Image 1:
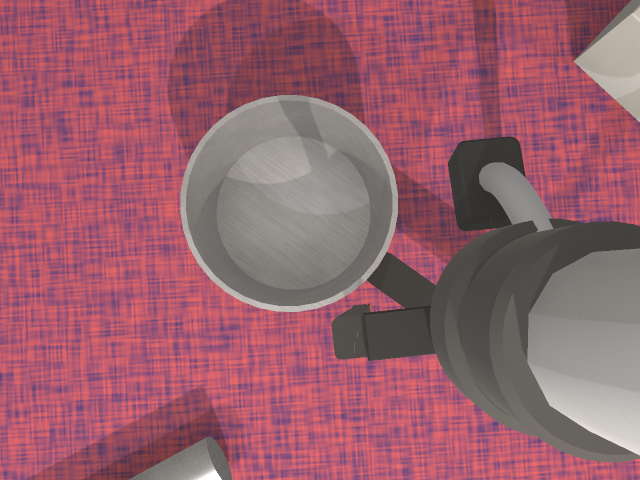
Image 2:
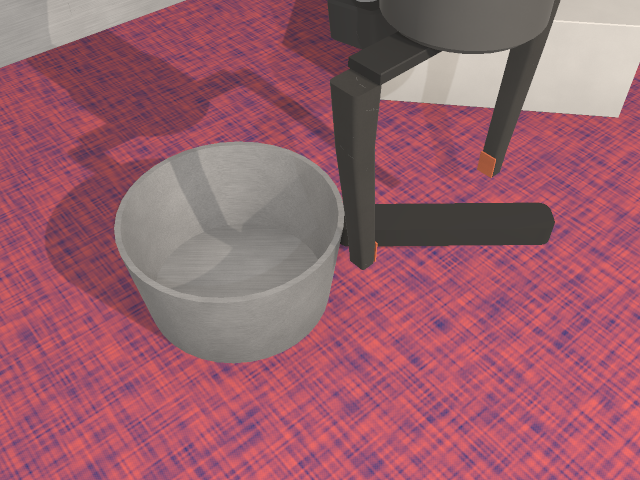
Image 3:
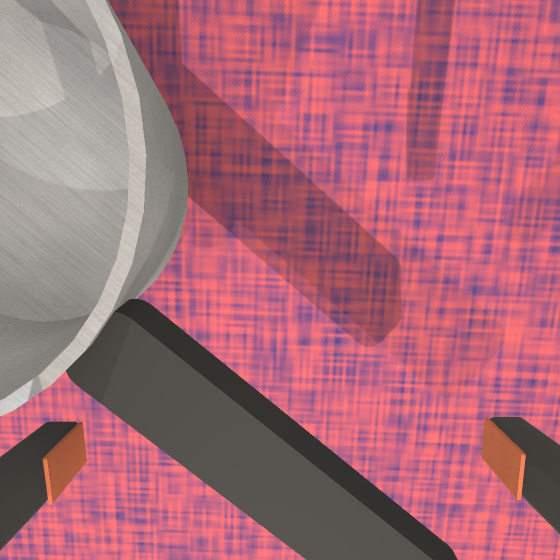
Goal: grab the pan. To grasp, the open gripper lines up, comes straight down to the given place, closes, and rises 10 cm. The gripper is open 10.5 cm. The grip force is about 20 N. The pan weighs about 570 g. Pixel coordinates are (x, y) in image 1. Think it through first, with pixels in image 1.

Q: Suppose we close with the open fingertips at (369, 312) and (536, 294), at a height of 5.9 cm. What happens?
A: Way in: clear.
The fingers overlap it by 0.5 cm from their tips.
Width at the pads: 4.9 cm
Once gripped, the pads press on it about 25° from head-on.
Weight: about 570 g
Center of mass: (301, 215), 10.3 cm horizontally from the middle of where it's gripped
That's more twist than the pads can resist.
Answer: It swings in the fingers, since they grip too far from its center of mass.
